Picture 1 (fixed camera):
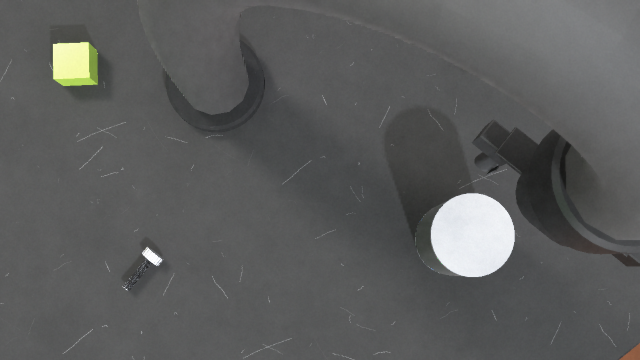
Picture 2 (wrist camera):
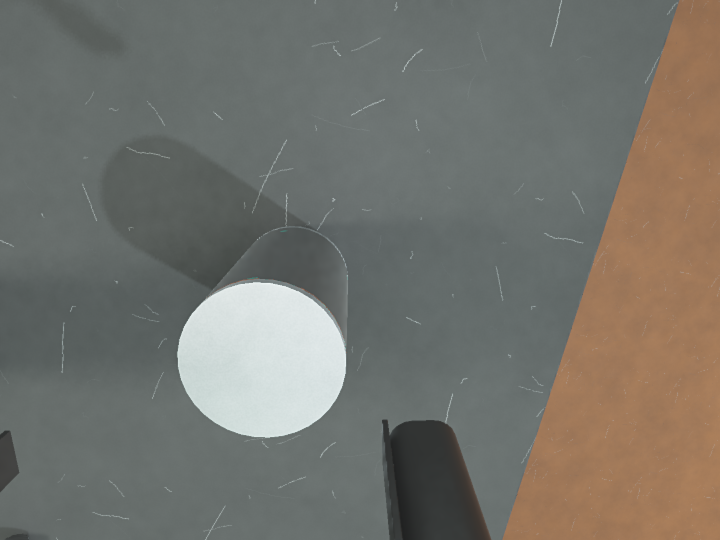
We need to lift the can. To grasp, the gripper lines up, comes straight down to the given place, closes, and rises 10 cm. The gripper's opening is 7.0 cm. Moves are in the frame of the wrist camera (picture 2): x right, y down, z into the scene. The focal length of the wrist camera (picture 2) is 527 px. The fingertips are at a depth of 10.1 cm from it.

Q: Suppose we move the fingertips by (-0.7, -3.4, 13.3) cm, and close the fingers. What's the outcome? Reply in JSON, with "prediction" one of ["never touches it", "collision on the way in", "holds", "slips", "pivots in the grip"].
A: {"prediction": "slips"}
